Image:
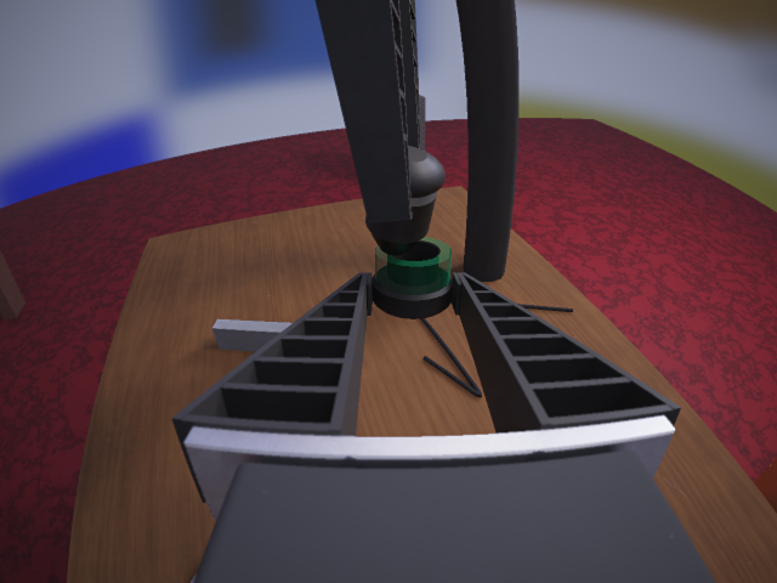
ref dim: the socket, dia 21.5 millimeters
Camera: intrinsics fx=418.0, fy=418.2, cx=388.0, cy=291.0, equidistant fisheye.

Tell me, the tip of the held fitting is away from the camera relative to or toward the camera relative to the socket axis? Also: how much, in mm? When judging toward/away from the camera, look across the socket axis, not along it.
toward, 1 mm
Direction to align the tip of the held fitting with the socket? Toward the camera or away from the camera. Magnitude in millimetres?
away, 1 mm
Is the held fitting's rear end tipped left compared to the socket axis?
no
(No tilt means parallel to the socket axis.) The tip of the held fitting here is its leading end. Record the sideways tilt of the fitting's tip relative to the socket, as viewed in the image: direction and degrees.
Left, 8°
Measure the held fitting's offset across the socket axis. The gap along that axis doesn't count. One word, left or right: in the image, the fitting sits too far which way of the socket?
left
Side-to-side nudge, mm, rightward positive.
8 mm
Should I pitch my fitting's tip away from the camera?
No.
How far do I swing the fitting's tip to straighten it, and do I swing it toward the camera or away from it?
16°, toward the camera
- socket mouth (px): (413,249)
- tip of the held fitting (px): (393,245)
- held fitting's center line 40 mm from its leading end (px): (408,159)
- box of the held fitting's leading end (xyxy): [378, 236, 408, 255]
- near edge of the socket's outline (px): (413,260)
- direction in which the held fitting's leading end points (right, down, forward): [-0.12, 0.70, 0.71]
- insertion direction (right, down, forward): [0.00, 0.87, 0.49]
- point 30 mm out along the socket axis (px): (415,179)
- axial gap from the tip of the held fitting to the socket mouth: 2 mm
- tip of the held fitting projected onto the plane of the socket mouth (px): (393,250)
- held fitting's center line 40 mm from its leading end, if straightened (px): (393,149)
